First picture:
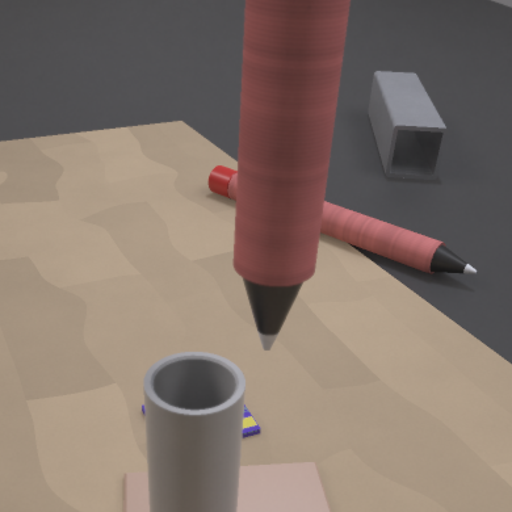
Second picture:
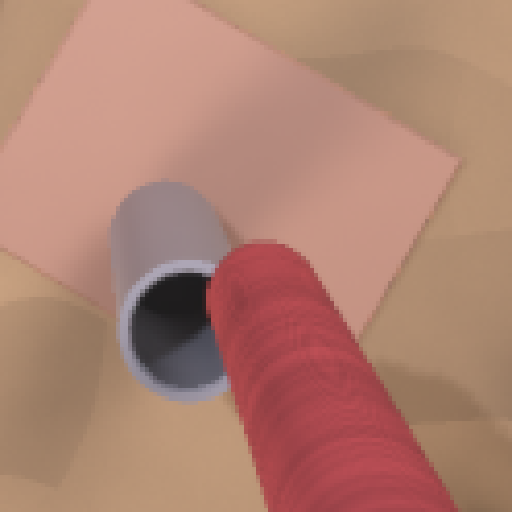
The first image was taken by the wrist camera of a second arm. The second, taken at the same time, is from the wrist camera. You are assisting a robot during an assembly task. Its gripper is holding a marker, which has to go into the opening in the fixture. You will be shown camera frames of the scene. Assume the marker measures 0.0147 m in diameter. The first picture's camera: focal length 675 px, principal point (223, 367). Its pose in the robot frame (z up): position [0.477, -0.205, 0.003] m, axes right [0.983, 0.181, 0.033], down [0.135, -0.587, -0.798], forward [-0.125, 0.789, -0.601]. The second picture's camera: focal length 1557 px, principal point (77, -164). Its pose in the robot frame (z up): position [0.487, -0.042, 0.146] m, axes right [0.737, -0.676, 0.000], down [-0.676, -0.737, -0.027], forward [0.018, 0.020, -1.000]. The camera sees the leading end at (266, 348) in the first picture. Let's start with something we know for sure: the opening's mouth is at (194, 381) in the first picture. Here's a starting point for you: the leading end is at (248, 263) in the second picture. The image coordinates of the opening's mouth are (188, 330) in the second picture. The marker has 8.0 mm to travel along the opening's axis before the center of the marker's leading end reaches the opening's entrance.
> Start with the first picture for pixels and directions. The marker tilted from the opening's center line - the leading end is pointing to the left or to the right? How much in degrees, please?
0.0 deg

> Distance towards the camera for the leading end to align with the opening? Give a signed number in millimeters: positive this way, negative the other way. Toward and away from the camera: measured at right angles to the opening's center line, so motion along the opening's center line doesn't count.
1.3

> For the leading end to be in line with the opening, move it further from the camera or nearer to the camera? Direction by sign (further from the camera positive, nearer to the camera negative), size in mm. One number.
-1.3

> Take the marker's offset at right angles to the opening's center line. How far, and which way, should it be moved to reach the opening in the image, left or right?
13.9 mm left

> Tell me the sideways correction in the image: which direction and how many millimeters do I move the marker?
Left, 13.9 mm
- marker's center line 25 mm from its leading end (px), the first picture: (277, 230)
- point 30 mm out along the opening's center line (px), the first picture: (196, 245)
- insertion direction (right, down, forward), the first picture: [-0.03, 0.80, 0.60]
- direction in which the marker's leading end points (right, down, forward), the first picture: [-0.03, 0.80, 0.60]
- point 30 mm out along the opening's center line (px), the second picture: (205, 400)
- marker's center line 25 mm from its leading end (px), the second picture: (270, 313)
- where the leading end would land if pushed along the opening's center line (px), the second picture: (242, 249)
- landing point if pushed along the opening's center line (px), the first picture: (263, 380)
